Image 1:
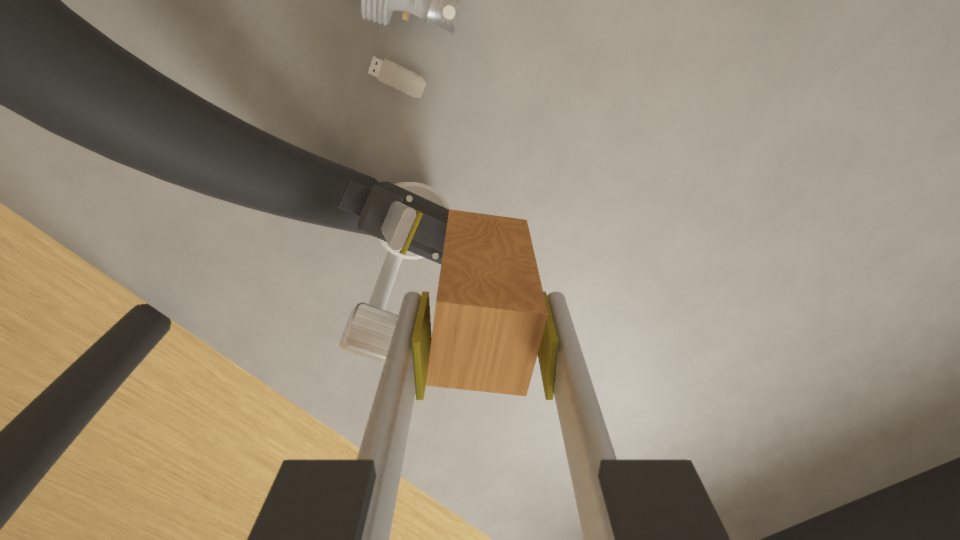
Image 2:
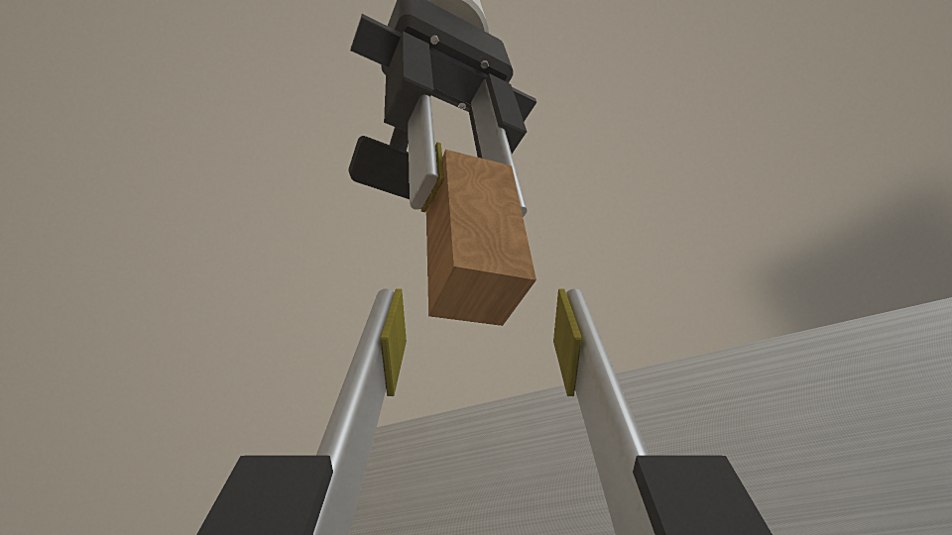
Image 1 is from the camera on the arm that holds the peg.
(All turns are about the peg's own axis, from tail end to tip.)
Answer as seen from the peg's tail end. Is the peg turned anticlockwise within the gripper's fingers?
no
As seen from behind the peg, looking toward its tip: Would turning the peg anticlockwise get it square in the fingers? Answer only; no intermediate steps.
yes
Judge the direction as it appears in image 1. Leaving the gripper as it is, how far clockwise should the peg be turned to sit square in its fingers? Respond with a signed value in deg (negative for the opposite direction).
-8.4
